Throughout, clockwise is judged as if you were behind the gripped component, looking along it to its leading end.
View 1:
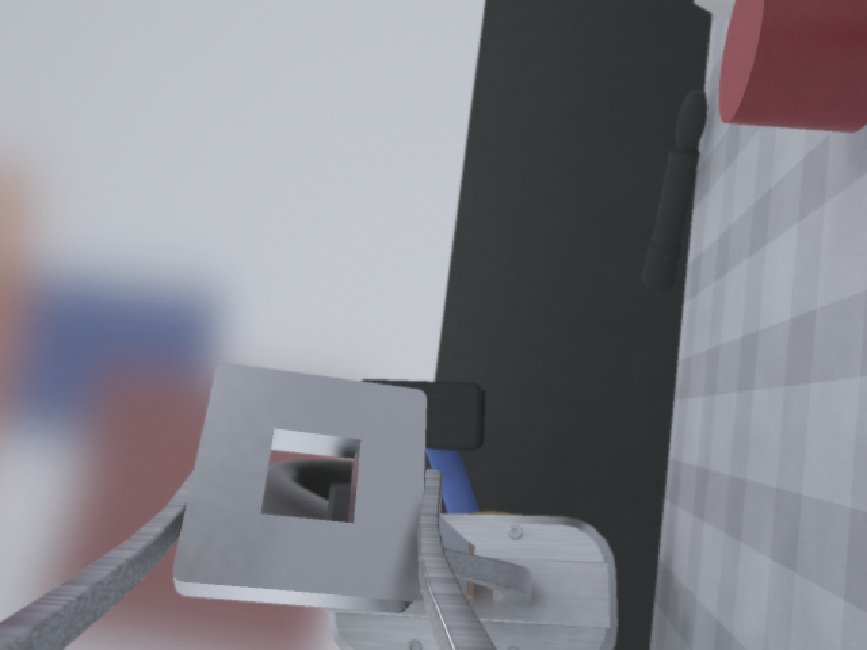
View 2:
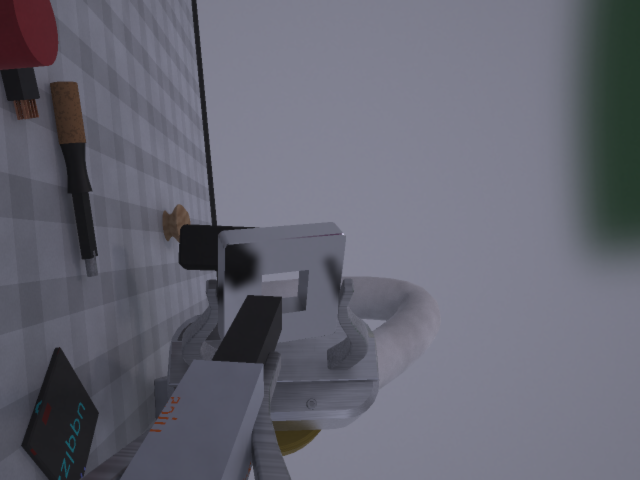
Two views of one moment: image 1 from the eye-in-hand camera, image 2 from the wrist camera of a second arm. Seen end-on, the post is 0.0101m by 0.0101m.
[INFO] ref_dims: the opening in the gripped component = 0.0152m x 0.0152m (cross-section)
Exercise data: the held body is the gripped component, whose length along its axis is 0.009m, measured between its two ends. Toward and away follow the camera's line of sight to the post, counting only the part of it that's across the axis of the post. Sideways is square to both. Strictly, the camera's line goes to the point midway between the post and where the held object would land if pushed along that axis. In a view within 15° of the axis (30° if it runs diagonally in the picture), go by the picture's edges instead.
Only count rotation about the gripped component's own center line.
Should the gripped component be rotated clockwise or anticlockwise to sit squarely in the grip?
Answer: clockwise
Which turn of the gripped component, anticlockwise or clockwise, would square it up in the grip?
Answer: clockwise
